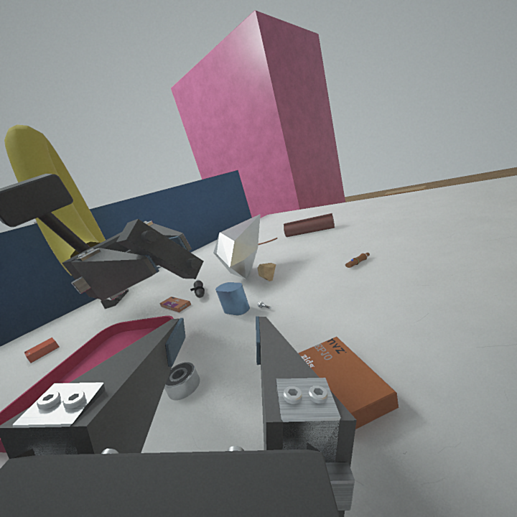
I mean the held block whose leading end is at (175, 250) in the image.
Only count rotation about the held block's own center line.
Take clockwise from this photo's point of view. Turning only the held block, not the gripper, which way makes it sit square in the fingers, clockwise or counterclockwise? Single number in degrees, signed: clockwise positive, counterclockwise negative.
+29
